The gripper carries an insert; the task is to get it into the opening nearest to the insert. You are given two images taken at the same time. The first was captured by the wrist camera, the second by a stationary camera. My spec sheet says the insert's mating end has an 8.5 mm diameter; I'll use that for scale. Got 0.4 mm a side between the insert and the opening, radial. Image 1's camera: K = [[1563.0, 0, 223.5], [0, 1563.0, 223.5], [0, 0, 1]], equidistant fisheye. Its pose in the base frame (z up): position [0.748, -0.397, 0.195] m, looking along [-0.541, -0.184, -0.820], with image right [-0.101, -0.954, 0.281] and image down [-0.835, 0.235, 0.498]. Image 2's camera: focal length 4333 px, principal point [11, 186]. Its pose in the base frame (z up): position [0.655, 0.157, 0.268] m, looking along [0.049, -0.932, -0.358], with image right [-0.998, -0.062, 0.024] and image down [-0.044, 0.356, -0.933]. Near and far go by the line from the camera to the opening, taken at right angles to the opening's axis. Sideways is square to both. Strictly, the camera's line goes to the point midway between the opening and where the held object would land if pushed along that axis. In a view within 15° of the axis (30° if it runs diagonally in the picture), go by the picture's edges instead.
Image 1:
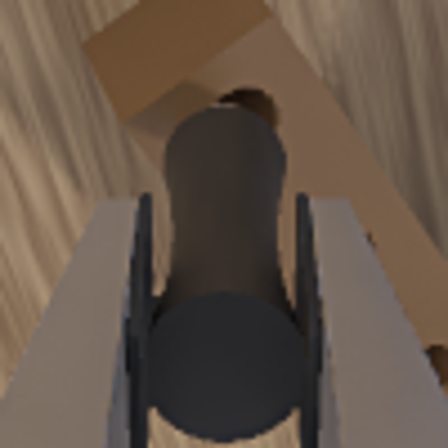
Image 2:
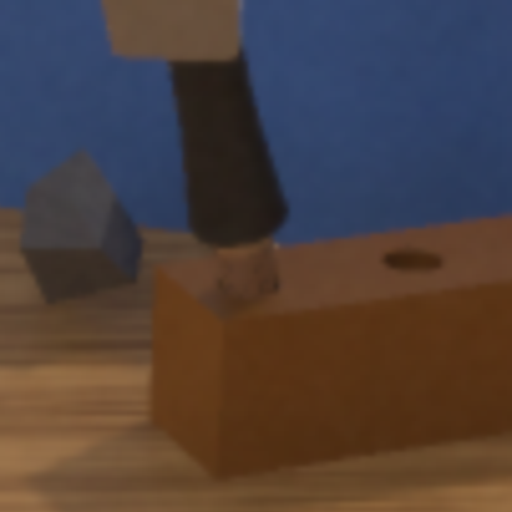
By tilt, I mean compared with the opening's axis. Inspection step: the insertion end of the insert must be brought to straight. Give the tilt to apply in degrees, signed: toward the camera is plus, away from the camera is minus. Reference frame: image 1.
17°
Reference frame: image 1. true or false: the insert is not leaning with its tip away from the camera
false
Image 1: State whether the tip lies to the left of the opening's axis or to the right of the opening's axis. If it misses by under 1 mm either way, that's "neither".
Left
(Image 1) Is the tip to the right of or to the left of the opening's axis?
Left
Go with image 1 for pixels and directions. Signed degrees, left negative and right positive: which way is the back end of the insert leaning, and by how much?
-9°
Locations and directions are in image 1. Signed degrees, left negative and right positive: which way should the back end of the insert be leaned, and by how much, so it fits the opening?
+9°
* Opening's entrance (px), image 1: [242, 121]
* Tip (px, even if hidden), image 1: [224, 134]
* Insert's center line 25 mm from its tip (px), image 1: [224, 204]
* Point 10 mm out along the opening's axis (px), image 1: [266, 158]
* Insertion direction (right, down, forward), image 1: [-0.28, -0.50, 0.82]
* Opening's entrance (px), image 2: [248, 282]
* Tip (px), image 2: [251, 281]
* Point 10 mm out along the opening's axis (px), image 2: [251, 219]
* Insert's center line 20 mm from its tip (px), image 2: [229, 172]
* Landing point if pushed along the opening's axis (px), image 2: [250, 289]
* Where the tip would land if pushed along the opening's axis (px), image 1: [221, 129]
